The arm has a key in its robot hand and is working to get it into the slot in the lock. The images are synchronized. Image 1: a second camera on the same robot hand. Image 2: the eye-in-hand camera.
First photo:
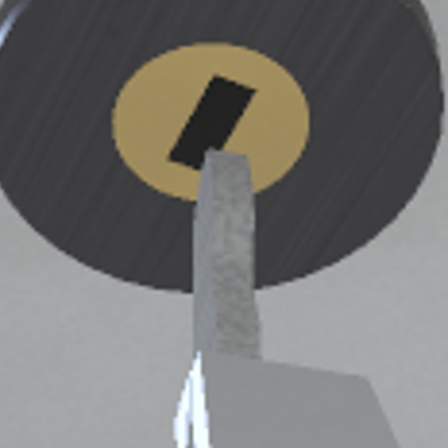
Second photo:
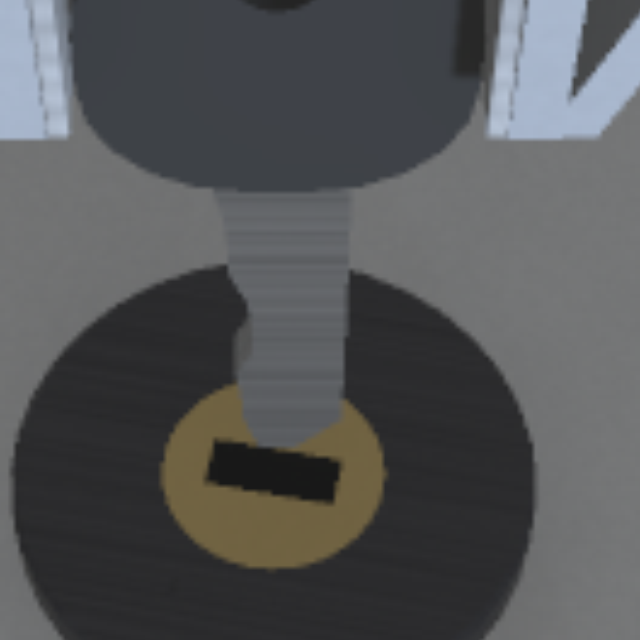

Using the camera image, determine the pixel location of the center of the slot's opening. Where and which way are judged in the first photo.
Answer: (210, 124)
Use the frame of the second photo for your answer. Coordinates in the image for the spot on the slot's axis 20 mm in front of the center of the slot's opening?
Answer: (272, 279)
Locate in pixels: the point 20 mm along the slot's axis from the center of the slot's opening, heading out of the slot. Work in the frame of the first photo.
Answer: (214, 327)
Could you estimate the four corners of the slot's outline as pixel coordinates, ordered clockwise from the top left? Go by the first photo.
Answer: (213, 73), (257, 89), (208, 174), (165, 159)
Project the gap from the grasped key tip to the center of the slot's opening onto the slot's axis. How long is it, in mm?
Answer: 4 mm
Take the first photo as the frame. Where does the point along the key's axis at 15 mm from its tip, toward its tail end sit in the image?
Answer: (227, 317)
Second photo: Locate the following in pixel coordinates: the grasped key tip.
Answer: (277, 426)
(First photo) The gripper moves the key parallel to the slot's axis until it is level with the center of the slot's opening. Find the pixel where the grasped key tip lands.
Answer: (223, 129)
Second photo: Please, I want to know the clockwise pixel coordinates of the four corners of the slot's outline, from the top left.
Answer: (214, 438), (342, 460), (332, 505), (203, 483)
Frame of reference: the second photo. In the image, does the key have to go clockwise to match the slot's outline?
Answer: Yes.
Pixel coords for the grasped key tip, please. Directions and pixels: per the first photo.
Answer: (224, 164)
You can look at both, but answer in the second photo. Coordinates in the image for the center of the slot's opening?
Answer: (273, 471)
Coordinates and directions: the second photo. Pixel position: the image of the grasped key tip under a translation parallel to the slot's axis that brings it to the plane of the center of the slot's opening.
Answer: (277, 458)
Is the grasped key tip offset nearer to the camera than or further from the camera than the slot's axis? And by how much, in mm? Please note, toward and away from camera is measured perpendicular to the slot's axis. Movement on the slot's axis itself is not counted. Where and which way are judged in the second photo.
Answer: further, 1 mm
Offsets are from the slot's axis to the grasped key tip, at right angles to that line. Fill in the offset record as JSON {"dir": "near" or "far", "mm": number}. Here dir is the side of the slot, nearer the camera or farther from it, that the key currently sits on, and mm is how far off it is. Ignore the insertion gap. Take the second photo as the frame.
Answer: {"dir": "far", "mm": 1}
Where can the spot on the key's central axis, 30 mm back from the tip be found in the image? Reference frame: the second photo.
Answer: (277, 97)
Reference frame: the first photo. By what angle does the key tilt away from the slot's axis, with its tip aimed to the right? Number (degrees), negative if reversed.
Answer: 0.0
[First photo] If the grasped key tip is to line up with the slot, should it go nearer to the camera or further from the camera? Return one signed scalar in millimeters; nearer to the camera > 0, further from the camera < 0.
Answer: 0
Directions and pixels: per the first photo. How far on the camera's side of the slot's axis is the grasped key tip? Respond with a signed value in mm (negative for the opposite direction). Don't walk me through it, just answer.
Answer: 0
